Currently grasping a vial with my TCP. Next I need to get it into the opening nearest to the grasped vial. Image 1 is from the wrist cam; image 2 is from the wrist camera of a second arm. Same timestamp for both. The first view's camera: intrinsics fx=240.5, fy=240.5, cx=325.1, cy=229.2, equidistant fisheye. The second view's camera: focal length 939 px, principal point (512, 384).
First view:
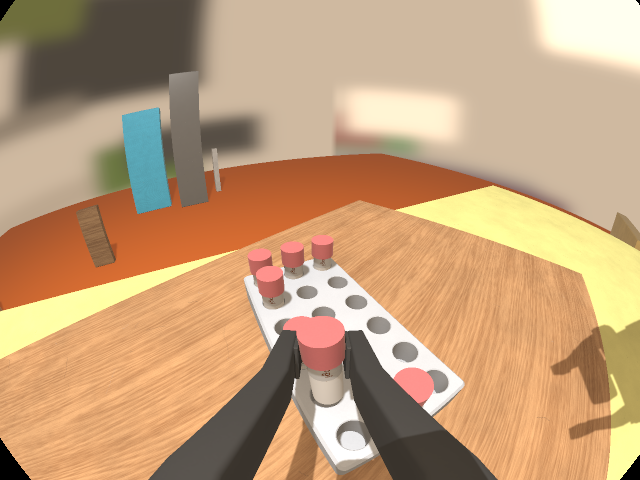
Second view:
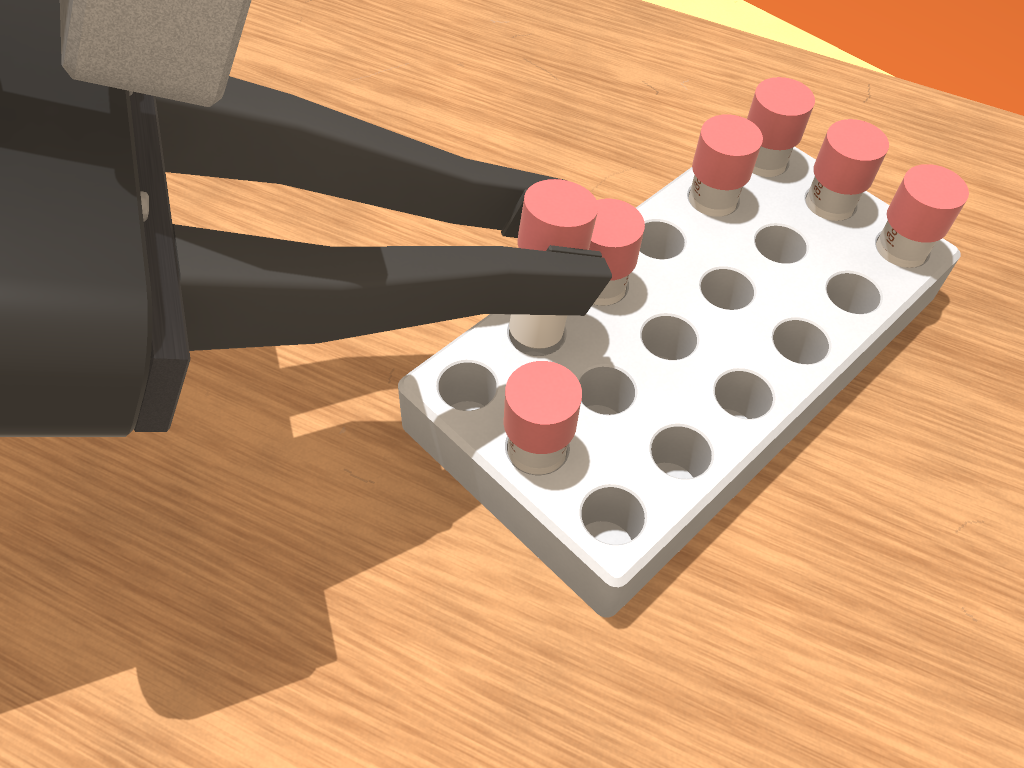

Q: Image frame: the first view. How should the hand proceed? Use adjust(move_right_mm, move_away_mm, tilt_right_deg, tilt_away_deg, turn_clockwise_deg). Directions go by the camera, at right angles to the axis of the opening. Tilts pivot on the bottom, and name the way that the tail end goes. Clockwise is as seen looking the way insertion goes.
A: adjust(-1.0, 0.7, 5, -6, 0)
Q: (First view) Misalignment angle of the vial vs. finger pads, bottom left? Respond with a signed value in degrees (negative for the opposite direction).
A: -4.6
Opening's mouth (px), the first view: (326, 393)
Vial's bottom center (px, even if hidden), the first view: (328, 393)
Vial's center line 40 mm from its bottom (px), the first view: (321, 335)
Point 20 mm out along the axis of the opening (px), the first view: (326, 373)
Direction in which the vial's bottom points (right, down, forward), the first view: [0.07, 0.94, 0.33]
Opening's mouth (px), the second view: (536, 332)
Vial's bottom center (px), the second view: (535, 330)
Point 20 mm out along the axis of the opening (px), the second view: (541, 282)
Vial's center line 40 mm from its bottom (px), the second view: (559, 210)
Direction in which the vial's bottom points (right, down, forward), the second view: [-0.12, 0.65, 0.75]
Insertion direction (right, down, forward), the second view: [-0.04, 0.57, 0.82]
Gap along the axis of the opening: 2 mm
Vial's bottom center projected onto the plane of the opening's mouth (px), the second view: (535, 335)
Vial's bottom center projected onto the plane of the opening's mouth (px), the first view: (328, 394)
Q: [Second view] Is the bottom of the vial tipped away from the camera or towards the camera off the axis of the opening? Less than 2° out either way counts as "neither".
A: Towards
